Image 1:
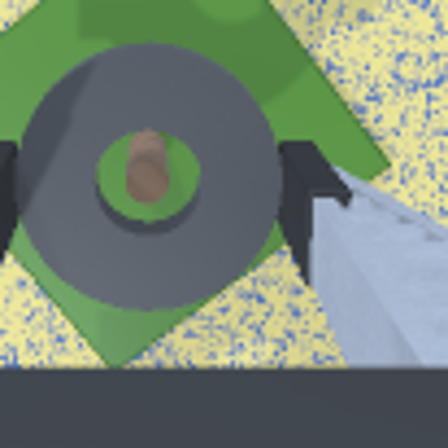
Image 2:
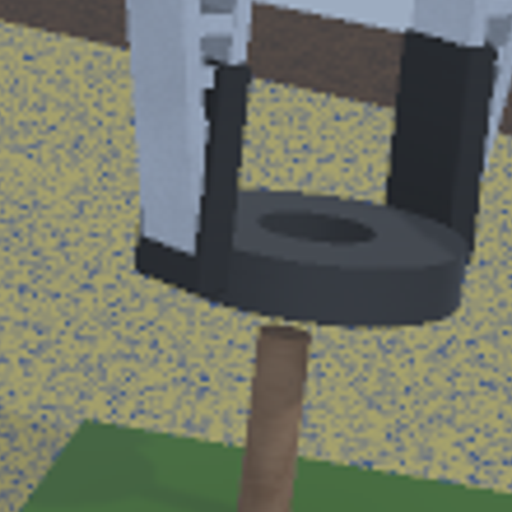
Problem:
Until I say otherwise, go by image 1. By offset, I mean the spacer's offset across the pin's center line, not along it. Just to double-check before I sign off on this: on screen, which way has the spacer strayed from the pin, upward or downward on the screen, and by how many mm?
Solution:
Upward, 3 mm
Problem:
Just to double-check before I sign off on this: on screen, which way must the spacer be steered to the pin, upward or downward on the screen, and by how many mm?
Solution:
Downward, 3 mm
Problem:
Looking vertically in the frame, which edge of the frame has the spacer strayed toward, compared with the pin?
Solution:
The top edge
